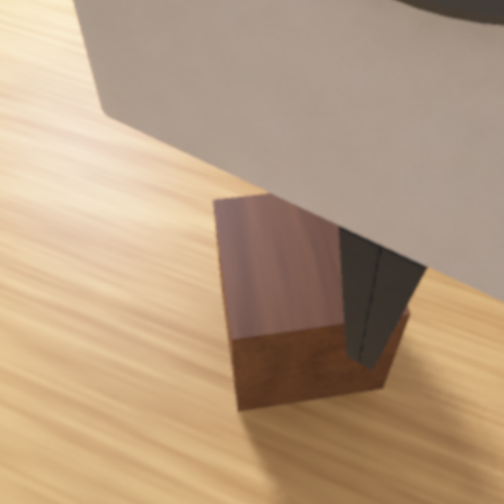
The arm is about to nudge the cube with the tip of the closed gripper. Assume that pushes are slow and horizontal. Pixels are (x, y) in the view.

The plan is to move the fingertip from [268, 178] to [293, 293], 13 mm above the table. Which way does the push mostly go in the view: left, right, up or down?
down

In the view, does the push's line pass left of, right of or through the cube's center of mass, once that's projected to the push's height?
Through it

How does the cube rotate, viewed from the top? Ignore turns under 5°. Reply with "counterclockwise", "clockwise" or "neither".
neither
